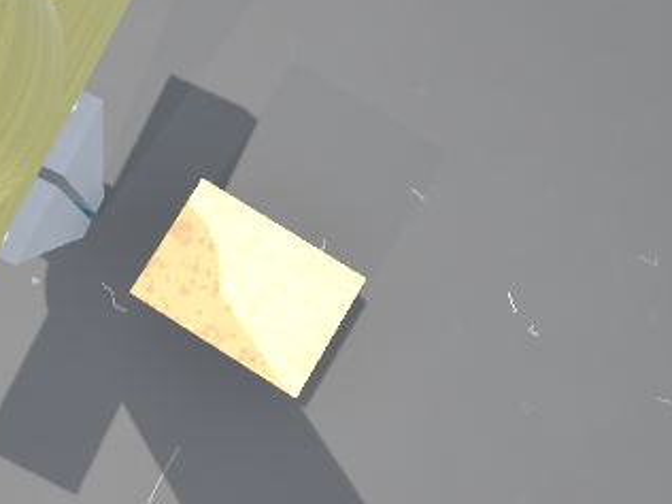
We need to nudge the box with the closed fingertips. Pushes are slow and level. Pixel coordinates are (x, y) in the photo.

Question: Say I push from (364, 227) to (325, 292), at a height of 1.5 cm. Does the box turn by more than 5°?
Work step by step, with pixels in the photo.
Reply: In the photo, it goes mostly down.
The center of mass is at (248, 288).
The push's line passes right of the center of mass.
Pushing down, right of the center of mass, turns it clockwise.
Answer: Yes
